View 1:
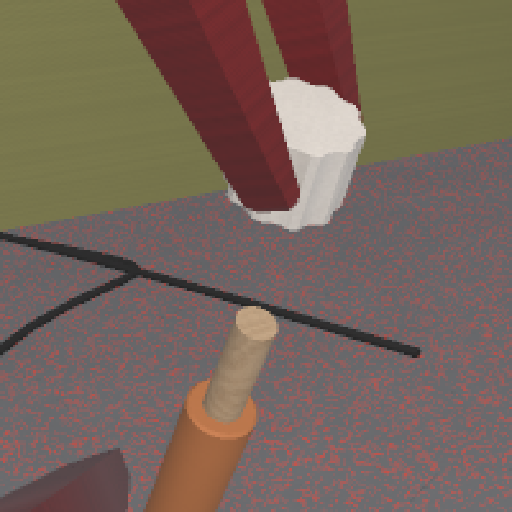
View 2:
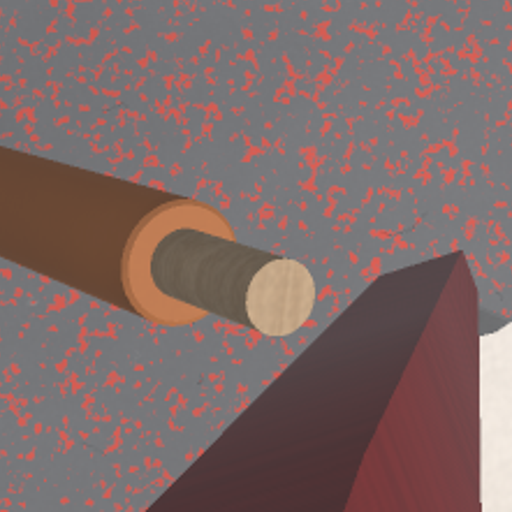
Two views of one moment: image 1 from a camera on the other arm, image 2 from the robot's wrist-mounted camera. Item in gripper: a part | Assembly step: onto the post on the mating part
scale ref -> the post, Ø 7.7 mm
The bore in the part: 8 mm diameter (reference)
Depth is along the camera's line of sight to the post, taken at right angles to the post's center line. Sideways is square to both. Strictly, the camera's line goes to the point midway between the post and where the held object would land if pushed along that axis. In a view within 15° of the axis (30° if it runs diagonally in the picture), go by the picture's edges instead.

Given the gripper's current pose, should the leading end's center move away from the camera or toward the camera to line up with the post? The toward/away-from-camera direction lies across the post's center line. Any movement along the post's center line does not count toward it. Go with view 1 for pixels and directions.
away
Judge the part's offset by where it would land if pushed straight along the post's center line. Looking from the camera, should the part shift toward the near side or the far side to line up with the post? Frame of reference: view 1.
Far side
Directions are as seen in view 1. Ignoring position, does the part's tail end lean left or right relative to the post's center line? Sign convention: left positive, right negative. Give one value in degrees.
4
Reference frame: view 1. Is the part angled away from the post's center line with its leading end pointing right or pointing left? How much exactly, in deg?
4 degrees right
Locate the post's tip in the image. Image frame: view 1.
(256, 323)
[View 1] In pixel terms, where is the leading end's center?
(282, 188)
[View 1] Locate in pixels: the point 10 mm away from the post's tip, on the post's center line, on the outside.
(273, 283)
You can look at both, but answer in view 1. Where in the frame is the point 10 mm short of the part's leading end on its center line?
(298, 136)
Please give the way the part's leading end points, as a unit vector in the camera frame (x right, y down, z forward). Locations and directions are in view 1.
[-0.19, 0.69, 0.70]
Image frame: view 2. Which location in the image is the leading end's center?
(415, 398)
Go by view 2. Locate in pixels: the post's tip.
(280, 297)
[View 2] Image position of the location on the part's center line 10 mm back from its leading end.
(473, 428)
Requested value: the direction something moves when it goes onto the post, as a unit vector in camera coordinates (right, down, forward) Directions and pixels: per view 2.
[-0.58, 0.03, 0.81]
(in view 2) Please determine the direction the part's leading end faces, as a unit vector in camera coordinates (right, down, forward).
[-0.53, 0.01, 0.85]
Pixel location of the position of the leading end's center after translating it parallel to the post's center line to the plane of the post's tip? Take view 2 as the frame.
(257, 336)
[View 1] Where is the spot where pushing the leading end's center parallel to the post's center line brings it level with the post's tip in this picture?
(232, 319)
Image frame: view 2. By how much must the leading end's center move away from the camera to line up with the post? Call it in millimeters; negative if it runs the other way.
0.9
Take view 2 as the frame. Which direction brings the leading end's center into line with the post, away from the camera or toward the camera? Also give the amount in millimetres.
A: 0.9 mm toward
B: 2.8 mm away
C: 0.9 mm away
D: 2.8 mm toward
C
